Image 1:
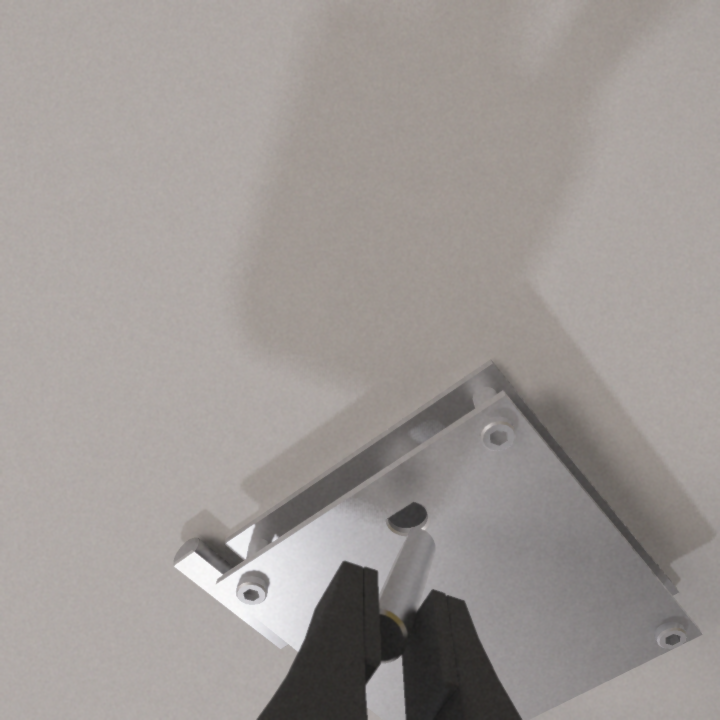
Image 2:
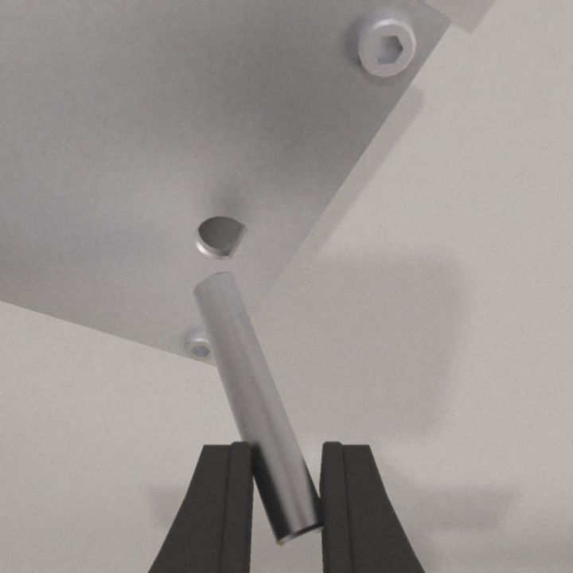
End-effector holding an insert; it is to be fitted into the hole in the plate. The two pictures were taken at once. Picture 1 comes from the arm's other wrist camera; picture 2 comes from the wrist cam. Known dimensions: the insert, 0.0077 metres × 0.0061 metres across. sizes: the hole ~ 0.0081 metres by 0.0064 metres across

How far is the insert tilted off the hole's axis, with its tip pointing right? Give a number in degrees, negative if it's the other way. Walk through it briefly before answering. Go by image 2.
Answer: Tip at (217, 285)
30 mm back along its center line: (290, 486)
If it were straight, that would be at (189, 479)
The difference has a component of 106.0 px right
At about 8.76 px/mm, that's 106.0 / 8.76 = 12.1 mm
Its tail end leans asin(12.1 / 30) = 24° that way, so its tip points left
So: -24
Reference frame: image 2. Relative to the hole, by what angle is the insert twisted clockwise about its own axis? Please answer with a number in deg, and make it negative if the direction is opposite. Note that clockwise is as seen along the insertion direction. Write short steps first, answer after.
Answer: Across its tip, its midline runs from (200, 290) to (233, 281)
Matched to the hole, that would run from (201, 286) to (232, 285)
So it's rolled about 27° counterclockwise
So: -27
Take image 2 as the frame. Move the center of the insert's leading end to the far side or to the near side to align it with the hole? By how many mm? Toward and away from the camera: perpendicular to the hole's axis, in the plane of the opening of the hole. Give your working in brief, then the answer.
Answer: Image 2: tip at (217, 285), hole at (222, 238)
Image 1: tip at (415, 546), hole at (408, 519)
Let g be the gap along the axis, d the offset away from image 2's camera, and s the offset to the right in image 2
s ≈ 0.2 mm
In image 2 it looks 6.9 mm out along the axis: 0.63 g + 0.77 d = 6.9
In image 1 it looks 5.1 mm out along the axis: 0.65 g - 0.56 d - 0.51 s = 5.1
Solving: g = 9.2 mm, d = 1.4 mm
So: Near side, 1.4 mm
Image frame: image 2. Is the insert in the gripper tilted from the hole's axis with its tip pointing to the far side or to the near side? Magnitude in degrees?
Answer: Near side, 11°
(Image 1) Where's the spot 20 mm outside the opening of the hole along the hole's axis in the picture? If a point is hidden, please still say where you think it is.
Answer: (416, 596)
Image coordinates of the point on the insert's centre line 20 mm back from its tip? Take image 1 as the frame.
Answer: (397, 590)
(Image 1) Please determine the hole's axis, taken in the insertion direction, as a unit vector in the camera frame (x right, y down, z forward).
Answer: [-0.01, -0.46, 0.89]
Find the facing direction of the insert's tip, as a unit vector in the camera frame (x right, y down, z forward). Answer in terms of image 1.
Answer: [0.21, -0.08, 0.97]
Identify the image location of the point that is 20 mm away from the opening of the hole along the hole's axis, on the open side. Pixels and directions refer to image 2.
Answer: (208, 335)
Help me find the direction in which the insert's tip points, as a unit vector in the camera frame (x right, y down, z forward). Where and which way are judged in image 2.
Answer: [-0.36, -0.80, 0.48]
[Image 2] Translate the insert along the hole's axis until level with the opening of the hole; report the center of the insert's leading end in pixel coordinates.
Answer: (223, 245)
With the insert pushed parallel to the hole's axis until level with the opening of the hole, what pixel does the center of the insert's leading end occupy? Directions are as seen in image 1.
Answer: (411, 513)
